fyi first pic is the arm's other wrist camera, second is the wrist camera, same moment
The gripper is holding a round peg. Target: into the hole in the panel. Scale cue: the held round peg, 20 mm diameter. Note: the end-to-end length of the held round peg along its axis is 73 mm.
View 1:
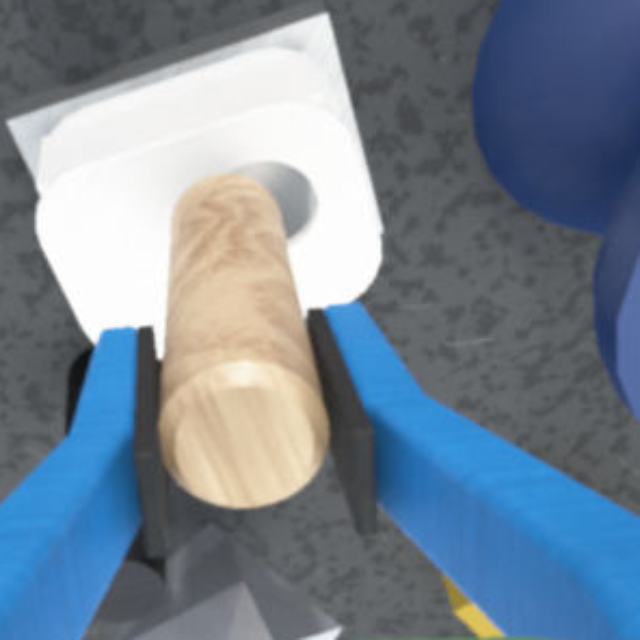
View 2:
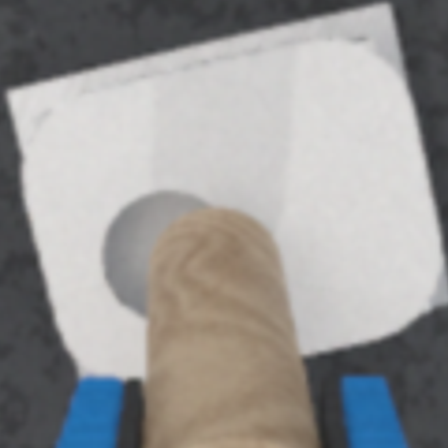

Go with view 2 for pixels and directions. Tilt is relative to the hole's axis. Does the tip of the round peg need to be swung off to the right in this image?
Yes.
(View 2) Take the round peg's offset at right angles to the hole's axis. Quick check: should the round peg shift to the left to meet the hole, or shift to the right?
It should shift to the left.
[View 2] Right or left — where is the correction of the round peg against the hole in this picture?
Left
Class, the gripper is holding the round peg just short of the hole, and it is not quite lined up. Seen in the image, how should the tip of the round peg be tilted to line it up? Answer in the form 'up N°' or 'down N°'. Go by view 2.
down 12°
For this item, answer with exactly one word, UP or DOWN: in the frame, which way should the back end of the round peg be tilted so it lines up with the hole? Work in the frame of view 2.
UP
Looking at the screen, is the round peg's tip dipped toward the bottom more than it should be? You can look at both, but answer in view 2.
No
